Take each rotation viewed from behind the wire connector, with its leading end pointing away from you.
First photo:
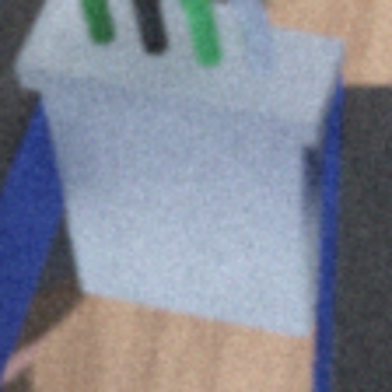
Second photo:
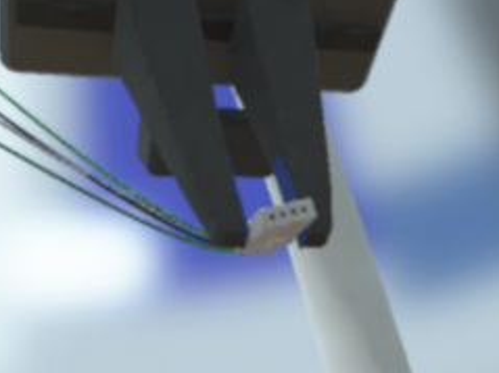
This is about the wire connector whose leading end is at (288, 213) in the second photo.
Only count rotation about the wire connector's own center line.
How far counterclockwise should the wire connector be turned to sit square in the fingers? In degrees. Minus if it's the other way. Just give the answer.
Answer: 13.5
